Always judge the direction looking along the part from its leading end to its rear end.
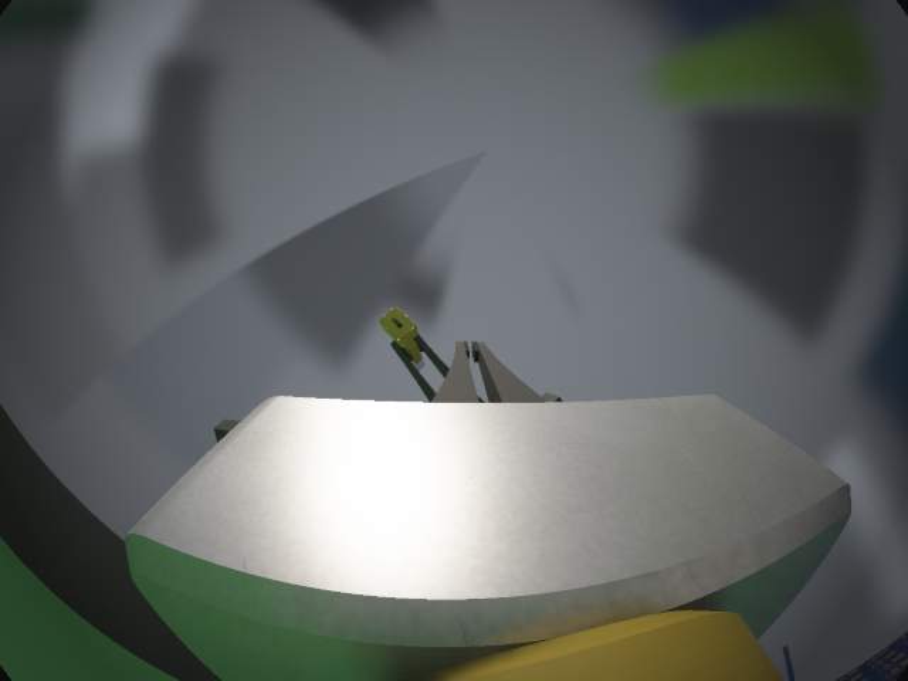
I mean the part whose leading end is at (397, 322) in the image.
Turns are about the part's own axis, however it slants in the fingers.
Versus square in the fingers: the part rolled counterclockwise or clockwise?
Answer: counterclockwise
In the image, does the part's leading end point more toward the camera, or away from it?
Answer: toward
